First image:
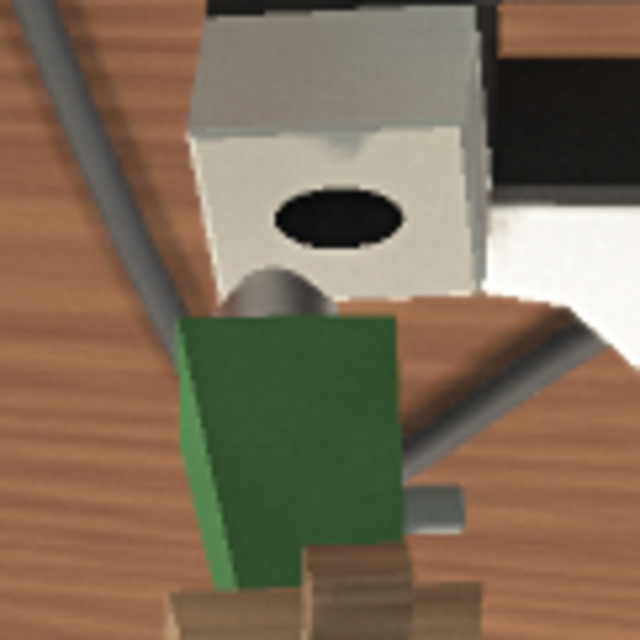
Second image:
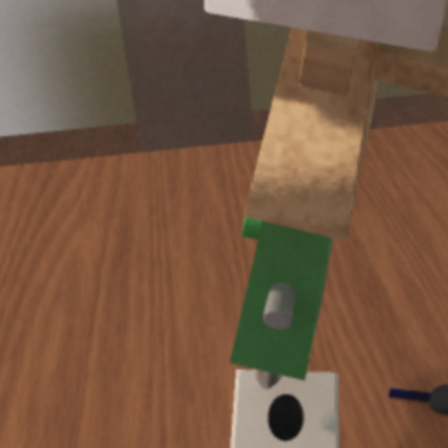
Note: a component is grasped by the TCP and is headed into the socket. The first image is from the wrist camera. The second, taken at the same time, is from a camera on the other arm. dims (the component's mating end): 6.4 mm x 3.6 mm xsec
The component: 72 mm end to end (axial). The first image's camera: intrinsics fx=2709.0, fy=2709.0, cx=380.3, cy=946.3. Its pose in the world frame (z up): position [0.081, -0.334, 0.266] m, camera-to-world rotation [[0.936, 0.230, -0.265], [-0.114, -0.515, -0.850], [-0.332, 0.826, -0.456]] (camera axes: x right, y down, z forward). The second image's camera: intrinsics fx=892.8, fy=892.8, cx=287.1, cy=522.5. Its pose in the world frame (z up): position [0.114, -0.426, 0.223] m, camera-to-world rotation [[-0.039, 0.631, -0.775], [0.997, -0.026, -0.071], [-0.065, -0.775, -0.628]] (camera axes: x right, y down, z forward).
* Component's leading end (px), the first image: (272, 284)
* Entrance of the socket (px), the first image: (338, 218)
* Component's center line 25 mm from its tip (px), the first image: (314, 585)
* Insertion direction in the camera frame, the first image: [0.06, -0.80, 0.59]
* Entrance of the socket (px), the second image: (285, 417)
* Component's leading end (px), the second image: (268, 376)
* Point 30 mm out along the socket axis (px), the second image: (293, 166)
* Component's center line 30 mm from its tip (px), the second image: (311, 160)
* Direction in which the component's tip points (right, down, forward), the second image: [-0.13, 0.40, 0.91]
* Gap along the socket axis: 2.4 mm
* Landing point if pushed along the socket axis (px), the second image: (267, 391)
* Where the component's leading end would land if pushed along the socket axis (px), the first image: (276, 253)

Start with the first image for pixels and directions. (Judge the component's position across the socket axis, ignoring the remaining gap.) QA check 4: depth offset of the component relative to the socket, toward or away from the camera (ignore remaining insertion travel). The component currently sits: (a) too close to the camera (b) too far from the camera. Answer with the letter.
b

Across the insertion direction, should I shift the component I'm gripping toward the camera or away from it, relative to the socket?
I should shift it toward the camera.

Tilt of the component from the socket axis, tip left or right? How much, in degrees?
Left, 8°

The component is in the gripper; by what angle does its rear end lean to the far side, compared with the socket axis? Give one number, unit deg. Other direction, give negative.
-9

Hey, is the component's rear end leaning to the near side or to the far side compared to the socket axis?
Near side

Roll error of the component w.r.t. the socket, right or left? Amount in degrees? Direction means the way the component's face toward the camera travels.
Right, 9°

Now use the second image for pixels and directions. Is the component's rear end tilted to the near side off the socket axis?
Yes

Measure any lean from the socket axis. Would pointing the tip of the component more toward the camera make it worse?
No

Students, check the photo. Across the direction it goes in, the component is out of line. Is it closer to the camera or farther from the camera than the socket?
Farther

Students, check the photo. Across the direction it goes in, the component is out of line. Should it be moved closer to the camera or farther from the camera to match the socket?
Closer
